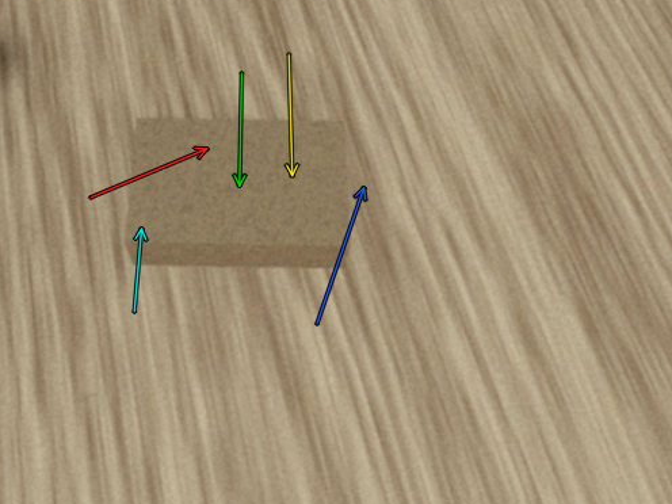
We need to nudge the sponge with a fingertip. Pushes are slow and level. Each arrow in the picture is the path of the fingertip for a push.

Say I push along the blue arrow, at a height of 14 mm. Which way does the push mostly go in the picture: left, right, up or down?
up

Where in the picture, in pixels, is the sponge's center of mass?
[239, 192]

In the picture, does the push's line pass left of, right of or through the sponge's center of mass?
Right of it

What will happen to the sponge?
It slides, and turns counterclockwise by about 30° (seen from above).
